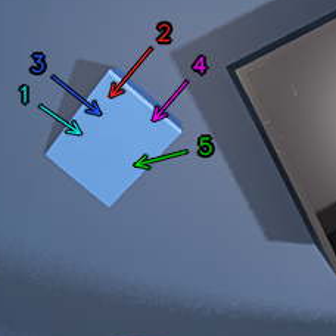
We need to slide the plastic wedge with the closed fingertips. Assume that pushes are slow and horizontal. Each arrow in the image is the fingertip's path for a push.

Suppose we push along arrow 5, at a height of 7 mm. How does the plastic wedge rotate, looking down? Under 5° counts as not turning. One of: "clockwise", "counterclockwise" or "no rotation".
clockwise
